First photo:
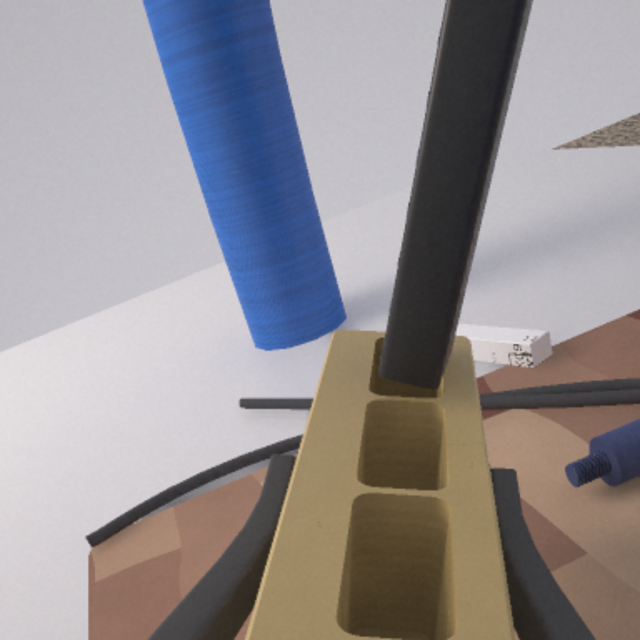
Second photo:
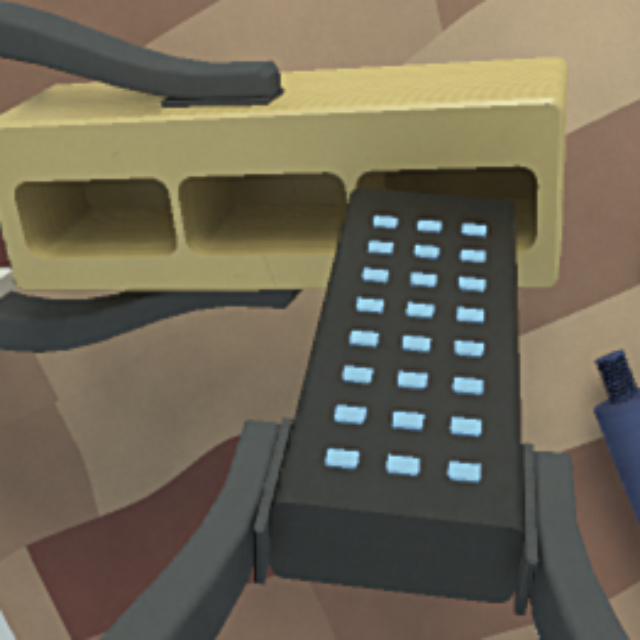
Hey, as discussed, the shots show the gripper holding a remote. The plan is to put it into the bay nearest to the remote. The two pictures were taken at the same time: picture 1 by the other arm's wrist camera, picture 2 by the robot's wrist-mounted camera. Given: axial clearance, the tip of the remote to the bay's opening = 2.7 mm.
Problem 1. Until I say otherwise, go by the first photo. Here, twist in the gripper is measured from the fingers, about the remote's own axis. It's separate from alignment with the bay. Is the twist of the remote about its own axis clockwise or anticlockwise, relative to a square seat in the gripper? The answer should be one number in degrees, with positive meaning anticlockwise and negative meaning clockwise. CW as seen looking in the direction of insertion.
0

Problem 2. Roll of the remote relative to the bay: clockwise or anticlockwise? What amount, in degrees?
8° clockwise

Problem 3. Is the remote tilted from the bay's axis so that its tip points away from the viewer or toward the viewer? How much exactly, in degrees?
4° toward

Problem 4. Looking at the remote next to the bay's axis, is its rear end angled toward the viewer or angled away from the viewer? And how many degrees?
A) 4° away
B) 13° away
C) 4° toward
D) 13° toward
A

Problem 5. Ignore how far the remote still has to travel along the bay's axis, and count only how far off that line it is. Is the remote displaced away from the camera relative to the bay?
No

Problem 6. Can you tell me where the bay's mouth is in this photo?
[407, 365]

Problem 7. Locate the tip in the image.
[417, 361]

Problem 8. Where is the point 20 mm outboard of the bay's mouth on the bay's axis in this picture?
[412, 297]

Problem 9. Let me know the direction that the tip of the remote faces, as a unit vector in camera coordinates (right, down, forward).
[-0.15, 0.85, 0.50]

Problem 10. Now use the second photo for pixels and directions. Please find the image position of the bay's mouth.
[445, 211]

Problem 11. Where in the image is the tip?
[429, 227]

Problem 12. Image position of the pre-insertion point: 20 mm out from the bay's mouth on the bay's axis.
[434, 241]

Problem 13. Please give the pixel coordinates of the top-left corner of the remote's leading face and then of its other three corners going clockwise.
[349, 186], [517, 201], [506, 266], [346, 251]

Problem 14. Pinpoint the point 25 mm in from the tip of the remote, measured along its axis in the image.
[423, 278]

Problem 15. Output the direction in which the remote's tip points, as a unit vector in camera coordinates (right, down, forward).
[0.13, -0.64, 0.76]

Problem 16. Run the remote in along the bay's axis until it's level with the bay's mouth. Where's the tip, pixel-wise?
[430, 223]

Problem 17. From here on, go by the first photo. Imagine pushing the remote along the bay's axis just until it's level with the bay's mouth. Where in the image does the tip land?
[416, 370]

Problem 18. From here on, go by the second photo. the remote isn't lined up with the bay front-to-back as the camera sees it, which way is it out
back, away from the camera
